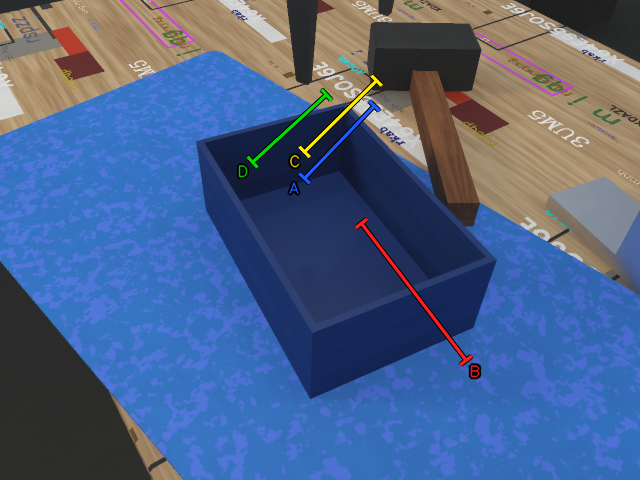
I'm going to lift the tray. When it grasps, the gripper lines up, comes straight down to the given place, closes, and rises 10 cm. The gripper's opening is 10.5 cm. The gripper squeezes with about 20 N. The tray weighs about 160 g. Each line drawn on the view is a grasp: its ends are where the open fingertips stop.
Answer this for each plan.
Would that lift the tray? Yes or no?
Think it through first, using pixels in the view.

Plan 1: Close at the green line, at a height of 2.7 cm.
Open fingertips: [252, 162] and [326, 94]
Way in: a finger hits the tray at [251, 127].
Answer: No
